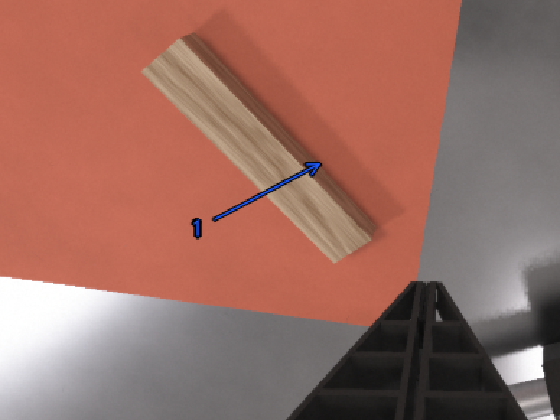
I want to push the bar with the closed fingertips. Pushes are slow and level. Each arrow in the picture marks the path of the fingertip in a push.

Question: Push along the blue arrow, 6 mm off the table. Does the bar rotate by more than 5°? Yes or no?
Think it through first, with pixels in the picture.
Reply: The push goes from [214, 219] to [319, 164].
In the picture, it goes mostly right.
The center of mass is at [269, 156].
The push's line passes below the center of mass.
Pushing right, below the center of mass, turns it counterclockwise.
Answer: Yes
